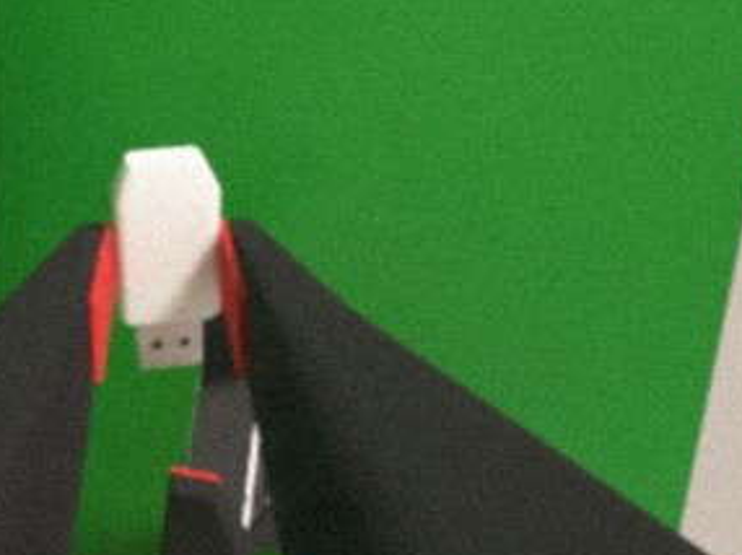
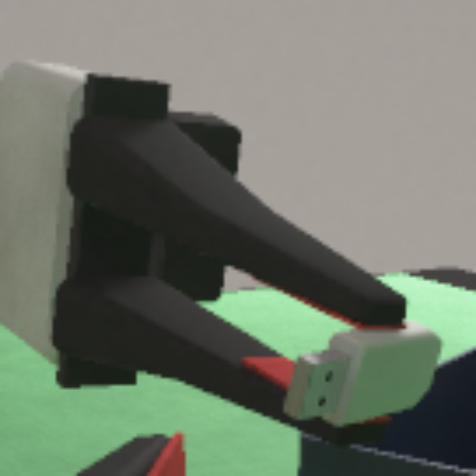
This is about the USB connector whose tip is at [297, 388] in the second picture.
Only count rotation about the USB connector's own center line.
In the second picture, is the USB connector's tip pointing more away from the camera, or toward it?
Toward
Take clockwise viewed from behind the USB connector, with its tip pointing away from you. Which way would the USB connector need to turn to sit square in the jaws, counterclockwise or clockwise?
Clockwise
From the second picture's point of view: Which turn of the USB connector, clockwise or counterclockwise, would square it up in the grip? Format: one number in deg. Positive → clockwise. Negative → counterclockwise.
-7
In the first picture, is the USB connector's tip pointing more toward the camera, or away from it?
Away
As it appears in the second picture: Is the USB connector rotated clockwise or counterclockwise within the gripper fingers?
Clockwise
